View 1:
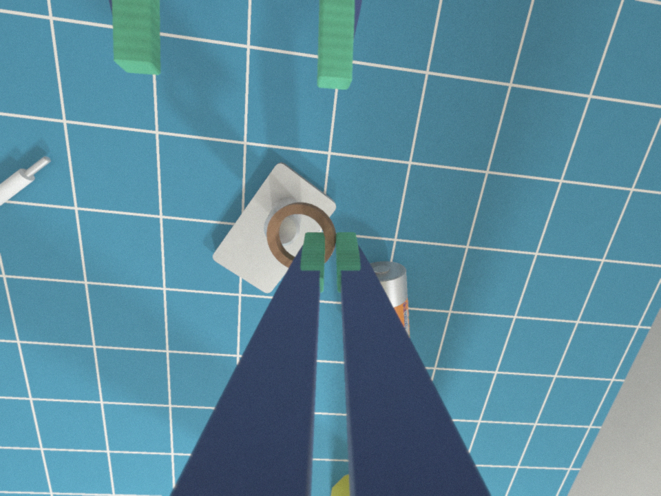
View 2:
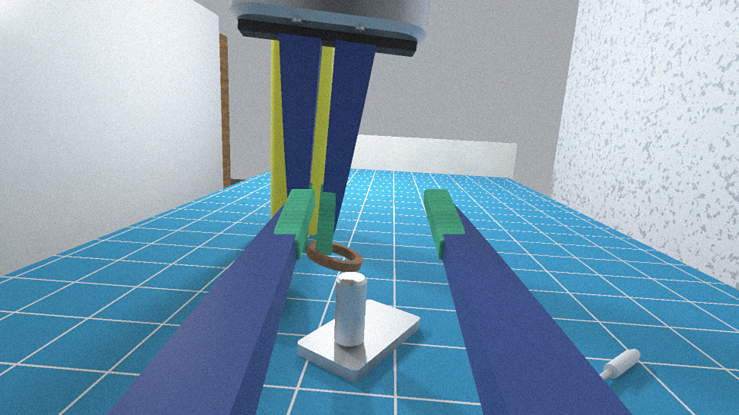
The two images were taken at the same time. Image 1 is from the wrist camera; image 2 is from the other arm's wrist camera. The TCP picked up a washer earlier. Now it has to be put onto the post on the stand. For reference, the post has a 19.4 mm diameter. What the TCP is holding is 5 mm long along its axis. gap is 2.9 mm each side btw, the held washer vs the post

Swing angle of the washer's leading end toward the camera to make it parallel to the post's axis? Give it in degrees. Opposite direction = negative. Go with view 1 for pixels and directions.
-4
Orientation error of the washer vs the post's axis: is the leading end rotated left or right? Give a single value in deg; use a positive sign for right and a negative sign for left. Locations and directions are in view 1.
14
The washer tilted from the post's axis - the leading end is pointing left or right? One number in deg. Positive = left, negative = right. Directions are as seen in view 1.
-14
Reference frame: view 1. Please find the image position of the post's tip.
(281, 229)
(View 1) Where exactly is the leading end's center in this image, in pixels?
(302, 235)
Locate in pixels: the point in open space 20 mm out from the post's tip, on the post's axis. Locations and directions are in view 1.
(277, 241)
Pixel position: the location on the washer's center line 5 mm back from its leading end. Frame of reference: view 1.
(300, 238)
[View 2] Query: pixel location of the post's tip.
(351, 277)
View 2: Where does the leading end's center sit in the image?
(333, 259)
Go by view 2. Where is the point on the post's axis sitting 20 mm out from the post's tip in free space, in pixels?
(353, 246)
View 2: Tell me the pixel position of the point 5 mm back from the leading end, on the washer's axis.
(335, 252)
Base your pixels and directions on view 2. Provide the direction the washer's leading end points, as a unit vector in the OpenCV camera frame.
[-0.31, 0.94, 0.18]
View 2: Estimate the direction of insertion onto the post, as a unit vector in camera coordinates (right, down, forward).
[-0.05, 0.97, 0.22]
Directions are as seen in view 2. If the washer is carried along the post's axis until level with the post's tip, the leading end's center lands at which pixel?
(332, 276)
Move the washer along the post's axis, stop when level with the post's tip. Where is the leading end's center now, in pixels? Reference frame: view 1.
(303, 229)
